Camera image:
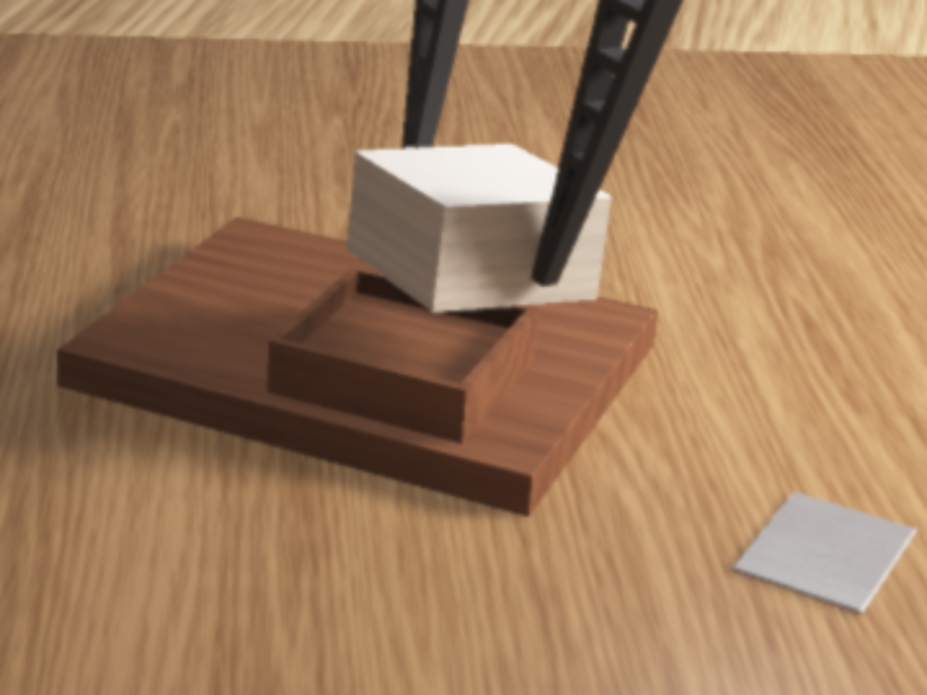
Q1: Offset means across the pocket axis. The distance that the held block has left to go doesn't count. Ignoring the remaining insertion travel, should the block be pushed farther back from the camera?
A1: Yes.
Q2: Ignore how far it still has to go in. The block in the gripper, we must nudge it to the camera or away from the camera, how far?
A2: Away from the camera, 2.2 mm.
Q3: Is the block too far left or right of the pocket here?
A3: right
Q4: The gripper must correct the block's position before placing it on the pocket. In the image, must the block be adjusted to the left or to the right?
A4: To the left
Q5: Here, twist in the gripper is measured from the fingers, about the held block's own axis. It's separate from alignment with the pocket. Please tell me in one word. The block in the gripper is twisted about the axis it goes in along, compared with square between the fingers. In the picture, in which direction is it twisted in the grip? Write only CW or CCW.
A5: CW
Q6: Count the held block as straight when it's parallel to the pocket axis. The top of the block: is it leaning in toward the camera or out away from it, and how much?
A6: Out away from the camera, 5.6 degrees
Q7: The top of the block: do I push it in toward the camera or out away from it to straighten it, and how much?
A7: In toward the camera, 5.6 degrees
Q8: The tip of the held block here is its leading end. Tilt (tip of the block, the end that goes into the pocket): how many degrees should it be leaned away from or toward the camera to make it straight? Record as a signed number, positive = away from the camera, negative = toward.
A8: 5.6°
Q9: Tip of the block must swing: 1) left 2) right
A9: 2
